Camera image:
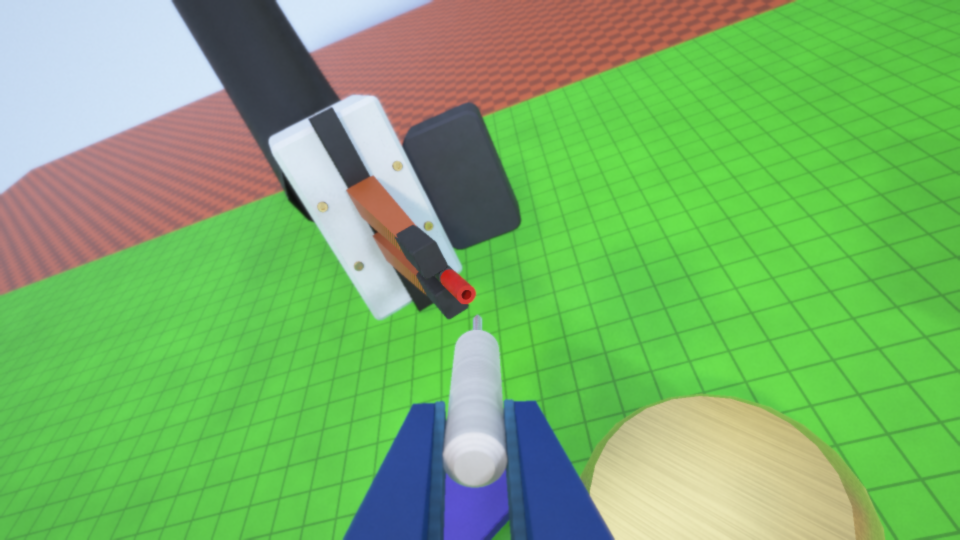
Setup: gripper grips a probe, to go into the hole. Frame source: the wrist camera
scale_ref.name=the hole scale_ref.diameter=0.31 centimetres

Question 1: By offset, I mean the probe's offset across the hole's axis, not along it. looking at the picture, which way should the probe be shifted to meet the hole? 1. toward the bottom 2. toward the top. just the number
2
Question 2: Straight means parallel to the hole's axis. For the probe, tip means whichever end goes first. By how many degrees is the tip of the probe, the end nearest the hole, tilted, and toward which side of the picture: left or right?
22° to the right
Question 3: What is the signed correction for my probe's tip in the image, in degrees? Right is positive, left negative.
-22°
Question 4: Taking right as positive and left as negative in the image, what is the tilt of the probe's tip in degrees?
22°
